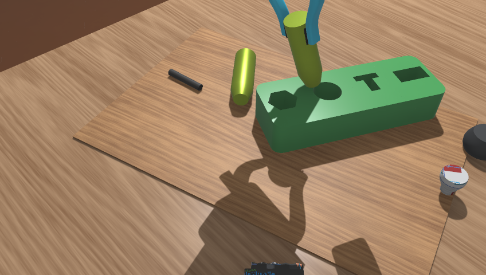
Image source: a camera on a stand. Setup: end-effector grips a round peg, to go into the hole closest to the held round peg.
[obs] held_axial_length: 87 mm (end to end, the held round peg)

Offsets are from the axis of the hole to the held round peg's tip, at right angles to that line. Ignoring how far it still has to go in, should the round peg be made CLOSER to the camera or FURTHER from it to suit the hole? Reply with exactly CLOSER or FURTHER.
CLOSER
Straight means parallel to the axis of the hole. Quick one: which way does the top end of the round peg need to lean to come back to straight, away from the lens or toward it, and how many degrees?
Away from the lens, 5.1°
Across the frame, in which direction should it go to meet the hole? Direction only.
right
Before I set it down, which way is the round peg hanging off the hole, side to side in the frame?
Left
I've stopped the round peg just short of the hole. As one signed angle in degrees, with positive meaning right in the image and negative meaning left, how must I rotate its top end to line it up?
16.9°
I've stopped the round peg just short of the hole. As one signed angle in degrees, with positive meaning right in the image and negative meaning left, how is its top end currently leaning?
-16.9°
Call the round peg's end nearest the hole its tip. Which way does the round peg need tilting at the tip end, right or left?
Left
